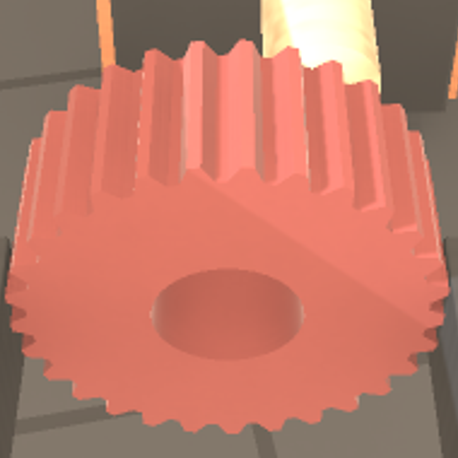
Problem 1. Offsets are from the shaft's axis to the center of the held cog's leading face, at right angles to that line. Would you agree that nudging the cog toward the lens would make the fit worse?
Yes

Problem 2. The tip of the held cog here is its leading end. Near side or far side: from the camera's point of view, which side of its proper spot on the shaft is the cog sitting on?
Near side

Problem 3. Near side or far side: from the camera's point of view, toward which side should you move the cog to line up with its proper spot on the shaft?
Far side

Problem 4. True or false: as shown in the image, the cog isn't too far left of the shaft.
False

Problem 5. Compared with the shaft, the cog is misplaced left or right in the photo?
Left
